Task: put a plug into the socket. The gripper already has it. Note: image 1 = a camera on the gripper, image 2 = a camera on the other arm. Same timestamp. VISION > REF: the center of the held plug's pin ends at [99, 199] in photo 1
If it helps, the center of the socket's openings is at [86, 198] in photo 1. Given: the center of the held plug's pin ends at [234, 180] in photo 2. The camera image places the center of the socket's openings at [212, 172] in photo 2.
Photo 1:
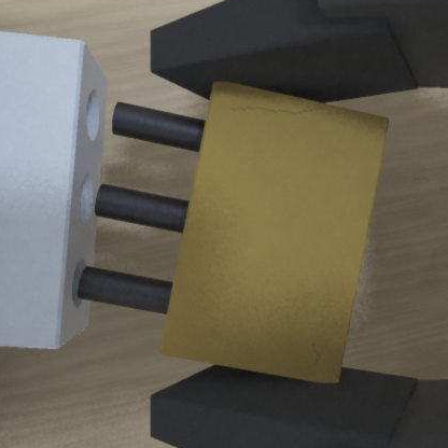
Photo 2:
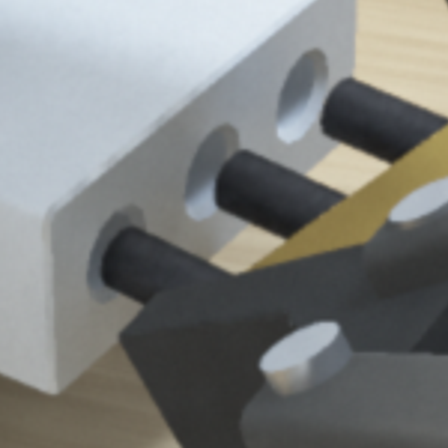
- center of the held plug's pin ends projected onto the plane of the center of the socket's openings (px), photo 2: [212, 172]
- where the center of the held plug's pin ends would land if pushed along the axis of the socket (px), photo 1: [86, 198]

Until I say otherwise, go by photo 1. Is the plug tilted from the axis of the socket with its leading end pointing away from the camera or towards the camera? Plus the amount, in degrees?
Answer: away, 1°

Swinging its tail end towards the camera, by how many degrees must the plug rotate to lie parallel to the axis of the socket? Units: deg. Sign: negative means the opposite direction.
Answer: -1

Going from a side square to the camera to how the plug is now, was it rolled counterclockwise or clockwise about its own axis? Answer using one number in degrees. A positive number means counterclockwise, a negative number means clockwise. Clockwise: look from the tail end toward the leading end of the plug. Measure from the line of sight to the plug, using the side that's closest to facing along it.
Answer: -1

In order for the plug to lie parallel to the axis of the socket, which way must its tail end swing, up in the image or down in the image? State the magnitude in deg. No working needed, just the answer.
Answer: up, 7°

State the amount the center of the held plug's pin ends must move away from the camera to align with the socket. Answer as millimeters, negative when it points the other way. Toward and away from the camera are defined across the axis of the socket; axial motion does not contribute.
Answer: 0

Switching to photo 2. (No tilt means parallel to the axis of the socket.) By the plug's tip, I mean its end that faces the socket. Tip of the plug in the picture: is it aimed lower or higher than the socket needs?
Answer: higher

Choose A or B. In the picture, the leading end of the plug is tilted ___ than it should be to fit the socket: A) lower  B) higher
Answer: B

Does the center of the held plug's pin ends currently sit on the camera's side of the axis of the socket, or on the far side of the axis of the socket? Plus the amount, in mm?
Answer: 0 mm
